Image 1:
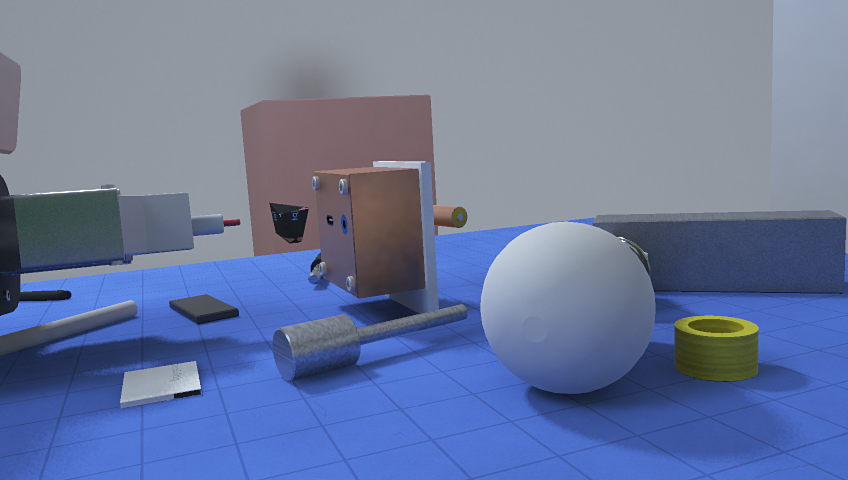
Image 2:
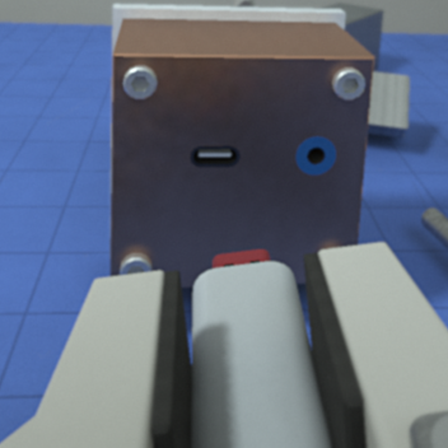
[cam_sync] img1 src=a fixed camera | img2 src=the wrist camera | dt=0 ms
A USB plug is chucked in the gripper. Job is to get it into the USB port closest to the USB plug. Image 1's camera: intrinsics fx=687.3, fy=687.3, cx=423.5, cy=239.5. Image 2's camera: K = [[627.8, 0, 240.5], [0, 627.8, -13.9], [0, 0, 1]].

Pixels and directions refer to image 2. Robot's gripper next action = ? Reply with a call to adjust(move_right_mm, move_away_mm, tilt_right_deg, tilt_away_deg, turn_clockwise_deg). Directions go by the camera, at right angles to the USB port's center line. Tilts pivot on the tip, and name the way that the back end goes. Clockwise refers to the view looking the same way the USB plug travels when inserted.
adjust(-1.1, 3.1, 3, 1, 8)

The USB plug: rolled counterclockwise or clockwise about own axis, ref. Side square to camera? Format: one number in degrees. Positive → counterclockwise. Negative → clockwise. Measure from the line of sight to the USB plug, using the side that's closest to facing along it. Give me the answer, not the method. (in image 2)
0

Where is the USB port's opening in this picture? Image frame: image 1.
[330, 220]

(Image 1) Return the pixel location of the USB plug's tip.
[239, 222]

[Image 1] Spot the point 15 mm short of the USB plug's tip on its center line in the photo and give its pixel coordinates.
[202, 225]

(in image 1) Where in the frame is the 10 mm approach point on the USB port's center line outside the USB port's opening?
[308, 222]

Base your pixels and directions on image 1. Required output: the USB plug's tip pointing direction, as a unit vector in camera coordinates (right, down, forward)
[0.93, -0.10, 0.35]

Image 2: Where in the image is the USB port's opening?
[215, 156]

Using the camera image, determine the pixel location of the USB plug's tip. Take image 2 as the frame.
[241, 258]

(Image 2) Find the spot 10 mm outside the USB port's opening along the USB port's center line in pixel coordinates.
[219, 179]

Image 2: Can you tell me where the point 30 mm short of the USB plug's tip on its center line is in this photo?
[261, 442]

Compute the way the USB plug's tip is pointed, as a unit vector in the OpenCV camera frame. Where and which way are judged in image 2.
[-0.06, -0.17, 0.98]

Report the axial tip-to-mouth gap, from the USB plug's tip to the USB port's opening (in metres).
0.040 m

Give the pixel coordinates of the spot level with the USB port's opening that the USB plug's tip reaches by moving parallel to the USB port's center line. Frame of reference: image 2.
[217, 141]

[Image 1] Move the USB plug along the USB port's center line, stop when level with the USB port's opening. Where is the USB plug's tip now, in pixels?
[329, 213]
